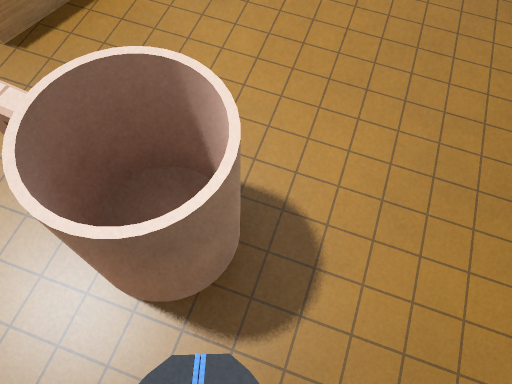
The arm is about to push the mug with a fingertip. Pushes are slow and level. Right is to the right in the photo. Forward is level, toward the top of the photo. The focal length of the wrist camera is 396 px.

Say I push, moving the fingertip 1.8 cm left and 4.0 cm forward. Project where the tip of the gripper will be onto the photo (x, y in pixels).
[154, 233]

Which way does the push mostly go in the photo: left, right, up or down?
up

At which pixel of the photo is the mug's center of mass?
[140, 190]

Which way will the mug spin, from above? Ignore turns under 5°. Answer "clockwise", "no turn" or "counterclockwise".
no turn

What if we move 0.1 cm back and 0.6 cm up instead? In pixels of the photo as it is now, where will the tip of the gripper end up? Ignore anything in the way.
[199, 366]

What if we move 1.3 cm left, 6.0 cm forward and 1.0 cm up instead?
[170, 167]

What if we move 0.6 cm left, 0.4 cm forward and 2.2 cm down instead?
[189, 354]
